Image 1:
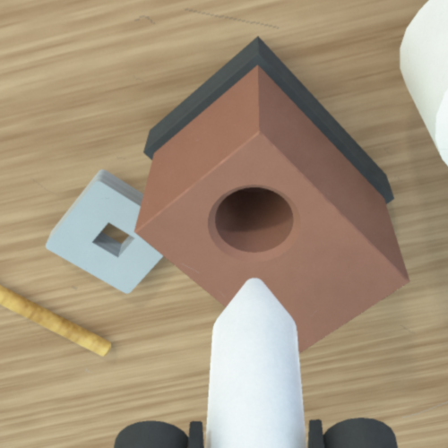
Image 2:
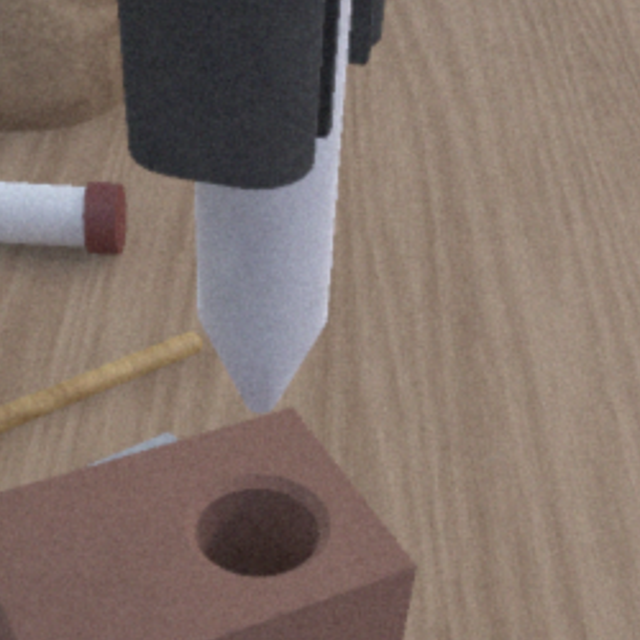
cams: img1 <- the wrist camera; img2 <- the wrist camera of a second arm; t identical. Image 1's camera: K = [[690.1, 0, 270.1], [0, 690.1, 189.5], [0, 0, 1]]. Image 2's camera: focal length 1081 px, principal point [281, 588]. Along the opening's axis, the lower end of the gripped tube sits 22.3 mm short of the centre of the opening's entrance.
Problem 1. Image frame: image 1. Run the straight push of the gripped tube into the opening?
Yes. It's lined up and straight, so push it straight in.
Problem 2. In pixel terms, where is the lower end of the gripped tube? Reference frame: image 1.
[254, 285]
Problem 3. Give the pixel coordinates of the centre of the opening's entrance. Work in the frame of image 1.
[254, 224]
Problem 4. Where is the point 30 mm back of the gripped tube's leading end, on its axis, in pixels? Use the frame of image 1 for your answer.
[255, 399]
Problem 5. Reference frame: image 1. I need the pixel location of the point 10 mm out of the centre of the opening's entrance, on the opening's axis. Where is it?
[254, 250]
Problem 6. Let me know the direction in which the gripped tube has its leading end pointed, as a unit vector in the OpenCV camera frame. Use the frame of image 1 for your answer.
[-0.03, -0.52, 0.85]
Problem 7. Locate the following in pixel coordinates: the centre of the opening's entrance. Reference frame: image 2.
[257, 523]
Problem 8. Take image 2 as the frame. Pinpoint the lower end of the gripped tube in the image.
[260, 403]
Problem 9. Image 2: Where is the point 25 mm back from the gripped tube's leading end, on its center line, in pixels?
[264, 231]
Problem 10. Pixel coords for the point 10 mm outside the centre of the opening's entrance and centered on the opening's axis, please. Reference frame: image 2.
[258, 472]
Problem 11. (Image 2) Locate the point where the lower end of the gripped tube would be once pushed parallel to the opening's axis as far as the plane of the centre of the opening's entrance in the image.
[257, 523]
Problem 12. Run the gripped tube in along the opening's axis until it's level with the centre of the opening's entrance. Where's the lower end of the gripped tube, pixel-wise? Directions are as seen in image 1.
[254, 224]
